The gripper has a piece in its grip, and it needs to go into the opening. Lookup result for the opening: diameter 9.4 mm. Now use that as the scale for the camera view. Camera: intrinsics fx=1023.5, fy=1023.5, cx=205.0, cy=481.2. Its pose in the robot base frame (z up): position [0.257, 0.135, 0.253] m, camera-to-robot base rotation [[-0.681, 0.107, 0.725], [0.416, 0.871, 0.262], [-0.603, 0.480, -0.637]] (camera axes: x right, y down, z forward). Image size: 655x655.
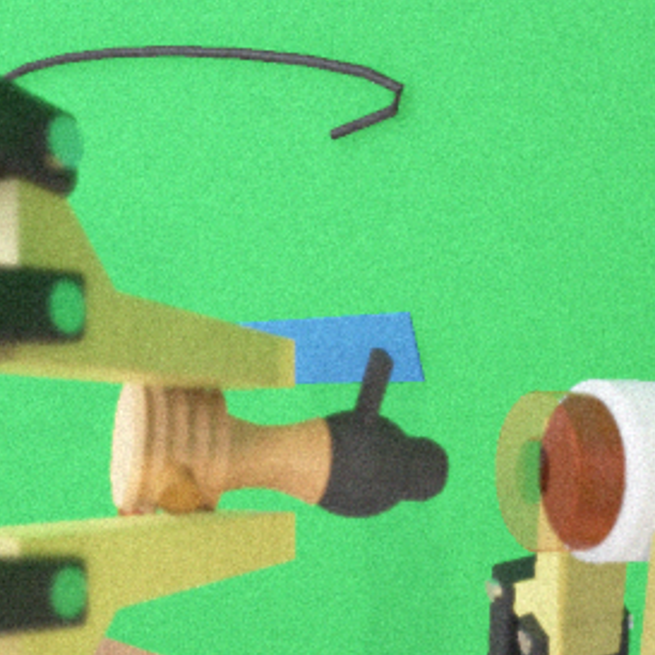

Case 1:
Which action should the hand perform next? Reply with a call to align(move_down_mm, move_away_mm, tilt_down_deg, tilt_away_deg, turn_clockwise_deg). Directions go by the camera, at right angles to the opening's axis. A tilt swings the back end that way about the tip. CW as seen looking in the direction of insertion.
align(0.2, -2.9, 5, 2, 0)
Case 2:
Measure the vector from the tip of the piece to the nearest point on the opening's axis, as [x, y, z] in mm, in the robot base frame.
[-2.4, -0.3, 1.6]
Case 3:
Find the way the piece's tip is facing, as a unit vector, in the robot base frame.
[-0.48, 0.53, -0.70]
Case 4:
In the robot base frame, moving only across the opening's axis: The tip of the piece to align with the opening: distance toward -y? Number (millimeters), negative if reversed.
0.3
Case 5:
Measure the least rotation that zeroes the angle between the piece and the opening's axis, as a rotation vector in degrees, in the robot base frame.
[-4, 1, 3]
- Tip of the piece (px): (437, 470)
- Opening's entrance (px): (532, 471)
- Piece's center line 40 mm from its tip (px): (156, 447)
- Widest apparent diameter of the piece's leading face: 50 px
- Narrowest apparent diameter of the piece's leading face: 23 px
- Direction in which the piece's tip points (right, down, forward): [0.97, 0.07, 0.24]
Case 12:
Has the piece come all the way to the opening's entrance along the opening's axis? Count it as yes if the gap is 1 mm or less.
No
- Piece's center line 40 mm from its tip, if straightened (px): (153, 472)
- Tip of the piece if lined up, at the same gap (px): (446, 472)
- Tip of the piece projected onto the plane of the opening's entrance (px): (521, 470)
